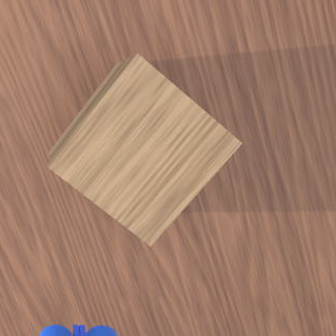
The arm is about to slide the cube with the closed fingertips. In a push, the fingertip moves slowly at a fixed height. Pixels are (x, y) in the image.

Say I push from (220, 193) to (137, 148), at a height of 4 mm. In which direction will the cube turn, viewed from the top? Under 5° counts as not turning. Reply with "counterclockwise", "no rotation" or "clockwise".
no rotation
